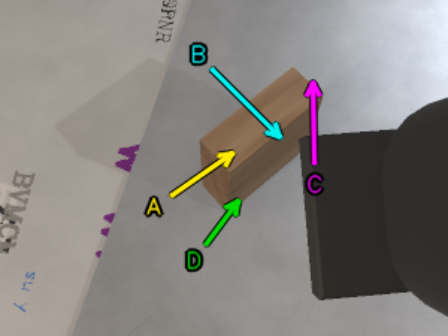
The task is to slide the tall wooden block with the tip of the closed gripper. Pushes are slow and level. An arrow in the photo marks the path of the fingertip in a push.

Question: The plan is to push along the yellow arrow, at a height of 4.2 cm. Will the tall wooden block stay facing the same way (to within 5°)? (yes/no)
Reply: yes
